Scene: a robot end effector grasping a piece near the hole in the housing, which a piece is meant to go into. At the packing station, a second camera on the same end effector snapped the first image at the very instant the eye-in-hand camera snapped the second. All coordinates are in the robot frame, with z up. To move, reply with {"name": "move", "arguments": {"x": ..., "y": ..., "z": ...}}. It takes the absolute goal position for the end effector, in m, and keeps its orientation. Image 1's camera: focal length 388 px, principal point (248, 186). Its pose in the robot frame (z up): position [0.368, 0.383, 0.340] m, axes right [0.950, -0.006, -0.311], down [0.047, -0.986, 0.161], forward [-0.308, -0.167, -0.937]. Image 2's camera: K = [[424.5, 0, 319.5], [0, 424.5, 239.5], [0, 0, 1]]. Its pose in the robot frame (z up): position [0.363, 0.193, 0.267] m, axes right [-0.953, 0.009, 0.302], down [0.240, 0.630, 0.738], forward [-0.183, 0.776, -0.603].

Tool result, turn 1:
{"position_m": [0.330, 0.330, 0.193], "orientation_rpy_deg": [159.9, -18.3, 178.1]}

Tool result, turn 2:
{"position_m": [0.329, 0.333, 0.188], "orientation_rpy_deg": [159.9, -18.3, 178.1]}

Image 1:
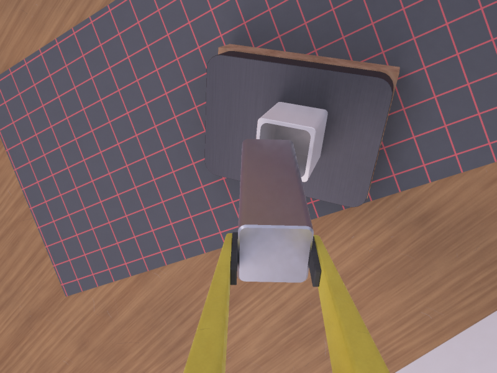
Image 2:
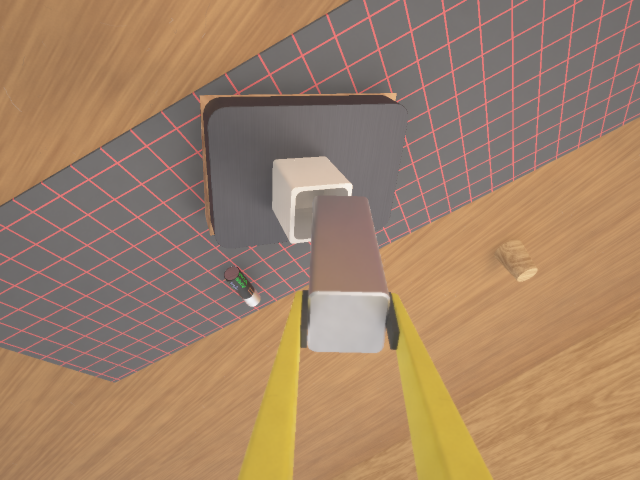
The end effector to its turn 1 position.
{"name": "move", "arguments": {"x": 0.330, "y": 0.330, "z": 0.193}}

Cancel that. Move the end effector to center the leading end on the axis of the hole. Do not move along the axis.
{"name": "move", "arguments": {"x": 0.335, "y": 0.335, "z": 0.189}}

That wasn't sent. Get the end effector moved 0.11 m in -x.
{"name": "move", "arguments": {"x": 0.219, "y": 0.333, "z": 0.188}}
